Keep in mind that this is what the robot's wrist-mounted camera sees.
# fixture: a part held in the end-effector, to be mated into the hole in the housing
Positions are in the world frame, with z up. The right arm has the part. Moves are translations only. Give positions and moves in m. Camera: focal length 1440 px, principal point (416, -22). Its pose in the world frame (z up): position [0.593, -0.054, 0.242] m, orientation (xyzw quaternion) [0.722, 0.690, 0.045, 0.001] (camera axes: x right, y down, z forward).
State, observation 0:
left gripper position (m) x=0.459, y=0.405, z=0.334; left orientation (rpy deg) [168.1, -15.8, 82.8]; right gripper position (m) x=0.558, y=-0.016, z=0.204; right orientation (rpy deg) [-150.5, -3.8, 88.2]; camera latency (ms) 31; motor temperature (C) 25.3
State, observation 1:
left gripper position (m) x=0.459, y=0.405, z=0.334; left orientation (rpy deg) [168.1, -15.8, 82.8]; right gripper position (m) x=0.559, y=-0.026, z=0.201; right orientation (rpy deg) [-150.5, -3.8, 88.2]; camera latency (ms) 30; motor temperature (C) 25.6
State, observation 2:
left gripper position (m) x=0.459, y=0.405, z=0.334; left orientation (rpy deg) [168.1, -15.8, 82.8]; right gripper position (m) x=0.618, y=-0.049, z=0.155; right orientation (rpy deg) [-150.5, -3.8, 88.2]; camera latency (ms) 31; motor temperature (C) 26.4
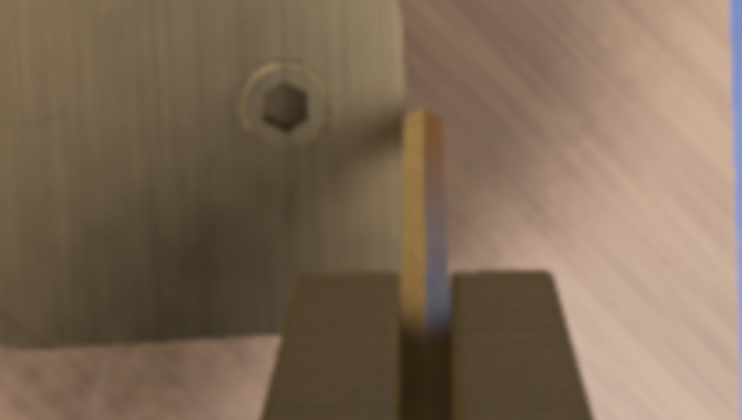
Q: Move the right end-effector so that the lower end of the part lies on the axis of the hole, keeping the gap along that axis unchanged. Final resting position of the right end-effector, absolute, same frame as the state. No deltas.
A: x=0.616, y=-0.060, z=0.155
